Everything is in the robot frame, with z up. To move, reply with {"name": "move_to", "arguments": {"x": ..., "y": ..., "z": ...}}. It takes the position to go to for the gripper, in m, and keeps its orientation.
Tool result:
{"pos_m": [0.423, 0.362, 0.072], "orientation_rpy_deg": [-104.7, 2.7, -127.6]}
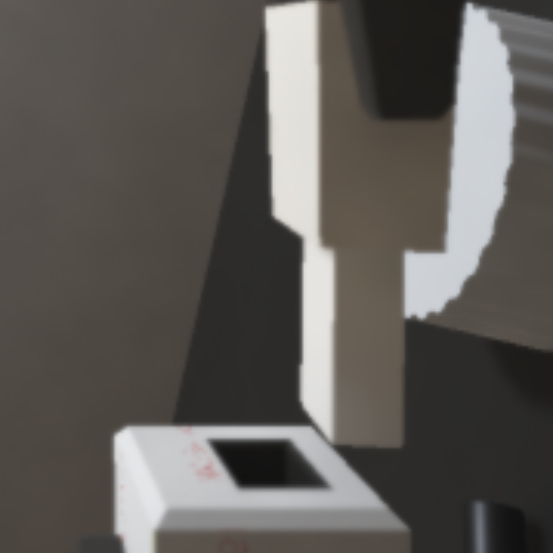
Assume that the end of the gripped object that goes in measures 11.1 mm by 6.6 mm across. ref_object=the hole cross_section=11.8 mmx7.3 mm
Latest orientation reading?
[-104.7, 2.7, -127.6]

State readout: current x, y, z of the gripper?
[0.423, 0.362, 0.072]

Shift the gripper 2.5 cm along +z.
{"name": "move_to", "arguments": {"x": 0.423, "y": 0.362, "z": 0.097}}
